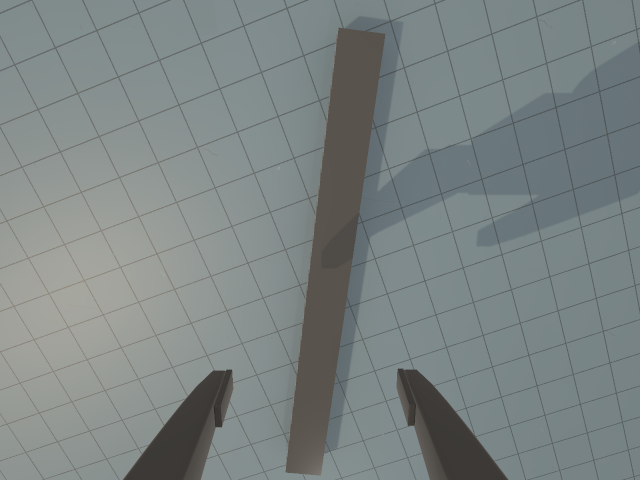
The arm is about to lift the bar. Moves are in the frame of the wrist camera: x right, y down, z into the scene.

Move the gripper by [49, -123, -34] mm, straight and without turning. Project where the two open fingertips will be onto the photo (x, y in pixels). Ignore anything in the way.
[371, 14] and [575, 14]

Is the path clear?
Yes
